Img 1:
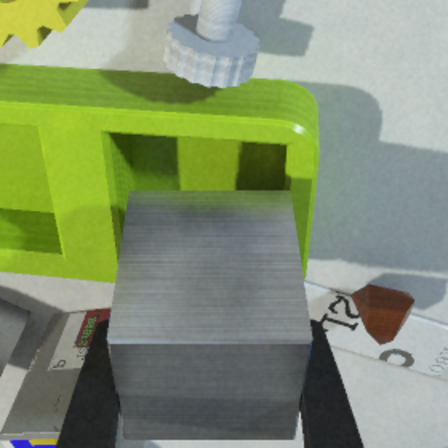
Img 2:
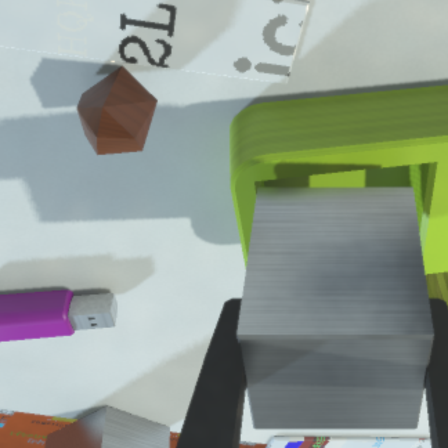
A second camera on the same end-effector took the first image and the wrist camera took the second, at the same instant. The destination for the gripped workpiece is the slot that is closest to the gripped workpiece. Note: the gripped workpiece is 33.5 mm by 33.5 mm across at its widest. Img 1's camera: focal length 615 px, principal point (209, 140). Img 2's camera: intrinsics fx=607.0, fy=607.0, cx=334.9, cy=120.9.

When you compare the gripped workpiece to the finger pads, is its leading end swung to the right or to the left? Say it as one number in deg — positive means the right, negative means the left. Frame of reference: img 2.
0
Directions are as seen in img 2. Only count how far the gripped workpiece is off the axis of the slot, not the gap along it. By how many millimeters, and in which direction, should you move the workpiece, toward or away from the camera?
5 mm away from the camera
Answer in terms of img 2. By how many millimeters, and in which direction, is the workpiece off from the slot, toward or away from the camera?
5 mm toward the camera
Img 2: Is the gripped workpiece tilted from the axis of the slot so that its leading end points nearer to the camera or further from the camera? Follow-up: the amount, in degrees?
further, 5 deg
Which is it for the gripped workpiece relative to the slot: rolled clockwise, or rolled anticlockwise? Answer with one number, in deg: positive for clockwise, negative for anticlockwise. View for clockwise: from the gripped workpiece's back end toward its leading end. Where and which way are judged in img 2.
1
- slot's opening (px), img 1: (197, 211)
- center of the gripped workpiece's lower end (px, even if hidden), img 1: (209, 243)
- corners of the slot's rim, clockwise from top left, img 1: (107, 135), (287, 148), (277, 278), (122, 264)
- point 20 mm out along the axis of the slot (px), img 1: (182, 275)
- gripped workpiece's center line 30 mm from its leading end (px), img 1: (209, 363)
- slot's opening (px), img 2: (346, 228)
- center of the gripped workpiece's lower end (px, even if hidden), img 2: (335, 237)
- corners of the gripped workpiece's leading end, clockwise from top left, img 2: (260, 187), (410, 187), (400, 280), (270, 280)
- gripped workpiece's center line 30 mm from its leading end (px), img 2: (335, 355)
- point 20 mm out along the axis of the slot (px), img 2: (360, 300)
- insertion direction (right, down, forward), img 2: [-0.14, -0.67, 0.73]
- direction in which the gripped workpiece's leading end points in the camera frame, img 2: [0.00, -0.62, 0.78]
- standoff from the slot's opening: 5 mm
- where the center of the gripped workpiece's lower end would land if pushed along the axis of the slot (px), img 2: (332, 219)
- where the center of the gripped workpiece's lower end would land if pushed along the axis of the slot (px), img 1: (212, 227)
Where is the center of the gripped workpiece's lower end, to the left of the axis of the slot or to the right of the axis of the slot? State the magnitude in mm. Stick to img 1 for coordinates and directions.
right, 4 mm
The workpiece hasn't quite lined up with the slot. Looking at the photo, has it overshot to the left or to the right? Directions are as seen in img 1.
It has overshot to the right.
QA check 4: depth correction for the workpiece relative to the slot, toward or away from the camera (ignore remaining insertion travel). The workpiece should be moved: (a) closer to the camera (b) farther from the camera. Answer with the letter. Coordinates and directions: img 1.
a
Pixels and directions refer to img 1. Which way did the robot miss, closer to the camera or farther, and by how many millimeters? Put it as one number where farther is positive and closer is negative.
+4 mm
